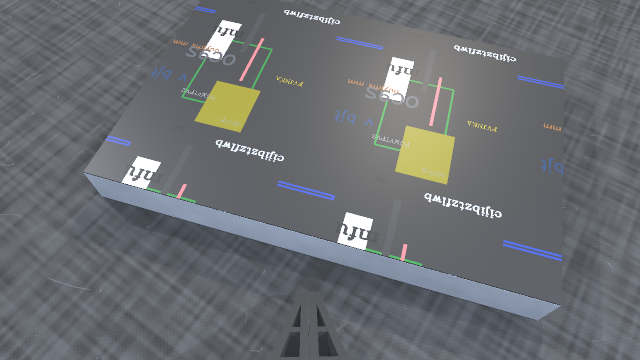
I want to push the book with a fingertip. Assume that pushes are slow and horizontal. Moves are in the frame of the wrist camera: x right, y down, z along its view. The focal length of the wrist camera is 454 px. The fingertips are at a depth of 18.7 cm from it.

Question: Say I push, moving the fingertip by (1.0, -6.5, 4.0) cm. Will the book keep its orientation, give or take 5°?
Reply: Yes
